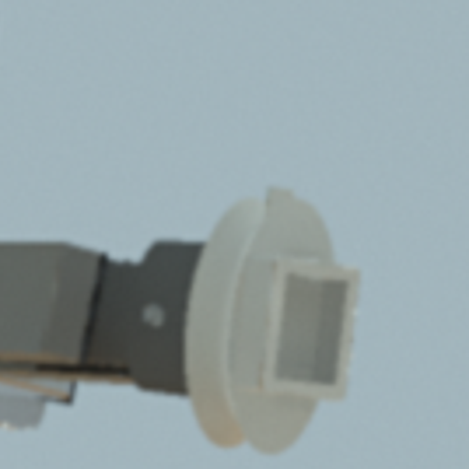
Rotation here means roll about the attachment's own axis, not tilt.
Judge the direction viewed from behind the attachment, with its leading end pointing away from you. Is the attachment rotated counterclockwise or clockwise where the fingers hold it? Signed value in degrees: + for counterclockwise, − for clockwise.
-7
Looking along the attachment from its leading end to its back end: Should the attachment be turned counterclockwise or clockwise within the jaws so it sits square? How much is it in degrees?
7° clockwise
